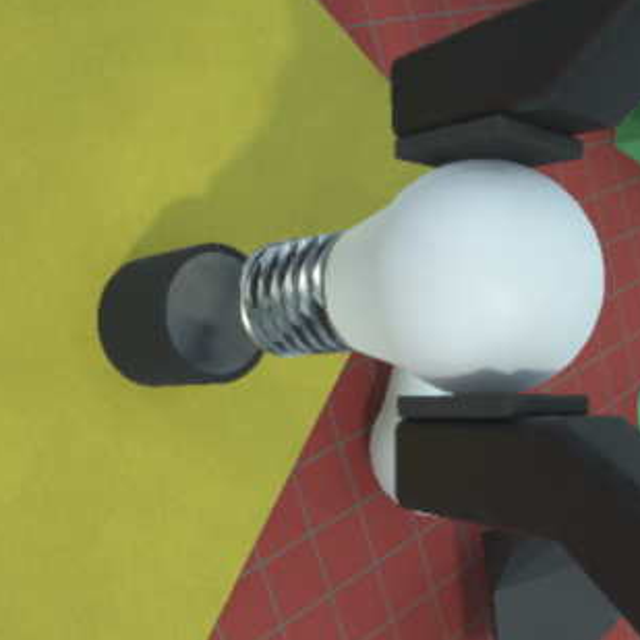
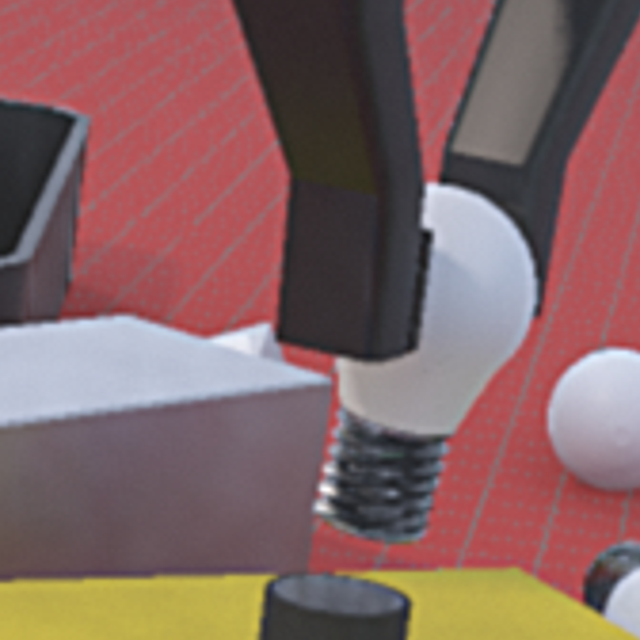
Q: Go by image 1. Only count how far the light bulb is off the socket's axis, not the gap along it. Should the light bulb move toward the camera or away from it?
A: toward

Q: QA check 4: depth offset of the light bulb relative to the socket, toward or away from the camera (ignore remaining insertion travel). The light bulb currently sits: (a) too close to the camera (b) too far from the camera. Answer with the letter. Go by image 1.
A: b

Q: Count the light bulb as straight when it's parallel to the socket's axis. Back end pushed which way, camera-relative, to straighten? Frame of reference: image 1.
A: Toward the camera.

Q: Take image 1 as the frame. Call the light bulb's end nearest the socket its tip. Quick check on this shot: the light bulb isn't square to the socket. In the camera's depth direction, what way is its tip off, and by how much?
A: Toward the camera, 7.3°

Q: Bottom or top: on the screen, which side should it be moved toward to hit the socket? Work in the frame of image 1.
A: bottom

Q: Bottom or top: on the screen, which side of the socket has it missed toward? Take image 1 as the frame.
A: top

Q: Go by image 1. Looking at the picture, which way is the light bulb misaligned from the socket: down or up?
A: Up
